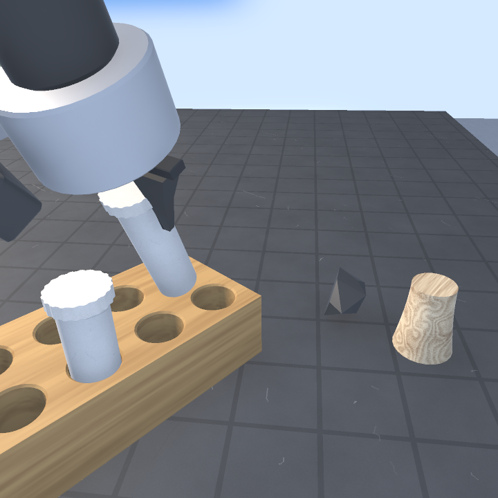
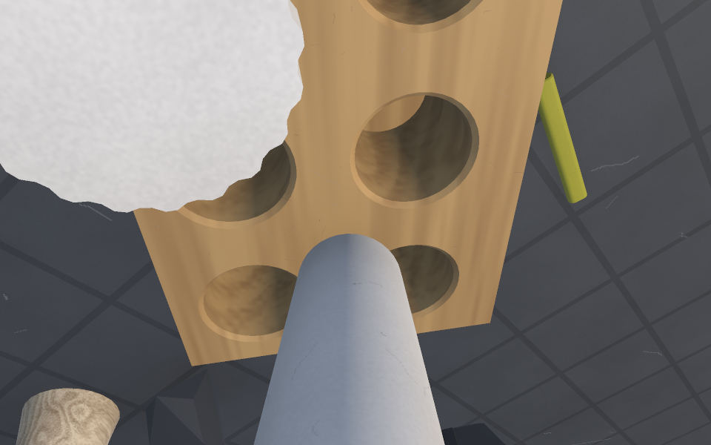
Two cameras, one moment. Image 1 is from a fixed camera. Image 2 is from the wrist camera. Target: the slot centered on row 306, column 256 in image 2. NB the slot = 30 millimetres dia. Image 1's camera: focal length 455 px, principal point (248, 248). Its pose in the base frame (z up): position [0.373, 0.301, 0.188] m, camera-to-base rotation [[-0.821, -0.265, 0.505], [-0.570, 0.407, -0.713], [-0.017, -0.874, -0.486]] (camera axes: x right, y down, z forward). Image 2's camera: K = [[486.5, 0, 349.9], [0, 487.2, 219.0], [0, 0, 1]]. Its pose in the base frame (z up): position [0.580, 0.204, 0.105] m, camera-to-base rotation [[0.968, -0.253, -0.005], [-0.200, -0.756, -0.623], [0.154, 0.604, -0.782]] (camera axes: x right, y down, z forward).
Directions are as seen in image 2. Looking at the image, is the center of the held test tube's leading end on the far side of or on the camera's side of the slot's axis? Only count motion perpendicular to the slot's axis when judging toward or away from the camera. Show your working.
Image 2: tip at (349, 281), slot at (256, 306)
Image 1: tip at (177, 281), slot at (213, 296)
Let g be the gap along the axis, d the offset away from image 2's camera, and s the offset to the right in image 2
s ≈ 27.3 mm
In image 2 it looks -5.8 mm out along the axis: 0.73 g + 0.68 d - 0.09 s = -5.8
In image 1 it looks -25.3 mm across the axis (right is positive): 0.79 d - 0.62 s = -25.3
Solving: g = 5.3 mm, d = -10.6 mm
Answer: Camera's side
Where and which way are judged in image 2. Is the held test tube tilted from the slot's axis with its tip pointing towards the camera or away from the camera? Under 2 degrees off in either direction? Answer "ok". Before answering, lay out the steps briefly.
If it were straight, the held test tube would be seen about 46° from end-on
It's seen about 24° from end-on
Its back end leans 46 - 24 = 22° towards the camera, so its tip points away from the camera
Answer: Away
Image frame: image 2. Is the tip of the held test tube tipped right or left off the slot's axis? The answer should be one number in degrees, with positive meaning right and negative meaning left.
+8
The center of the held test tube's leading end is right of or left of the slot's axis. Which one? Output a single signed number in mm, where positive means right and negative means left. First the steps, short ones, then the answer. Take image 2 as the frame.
Tip at (349, 281), slot at (256, 306)
Gap along the axis ≈ 5.2 mm
Pushed straight in, it lands at (347, 268)
Its miss has a component of 94.4 px right
Scale that way ≈ 3.46 px/mm
Offset = 94.4 / 3.46 = 27.3 mm
Answer: +27.3
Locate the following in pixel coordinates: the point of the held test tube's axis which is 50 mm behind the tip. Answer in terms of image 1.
(154, 235)
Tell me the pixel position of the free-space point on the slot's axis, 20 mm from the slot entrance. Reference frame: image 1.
(212, 272)
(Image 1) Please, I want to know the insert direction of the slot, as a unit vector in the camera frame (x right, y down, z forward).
[0.02, 0.87, 0.49]
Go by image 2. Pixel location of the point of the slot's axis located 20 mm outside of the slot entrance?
(256, 362)
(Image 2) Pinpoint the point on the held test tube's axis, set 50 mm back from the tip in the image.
(349, 394)
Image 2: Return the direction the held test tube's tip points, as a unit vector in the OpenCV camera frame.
[0.00, -0.29, 0.96]
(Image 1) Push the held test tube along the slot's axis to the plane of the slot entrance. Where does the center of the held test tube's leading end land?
(178, 287)
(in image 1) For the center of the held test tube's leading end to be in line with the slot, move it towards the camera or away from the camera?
Towards
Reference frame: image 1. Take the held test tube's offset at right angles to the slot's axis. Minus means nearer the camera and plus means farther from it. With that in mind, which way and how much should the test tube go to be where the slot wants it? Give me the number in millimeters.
-16.0 mm
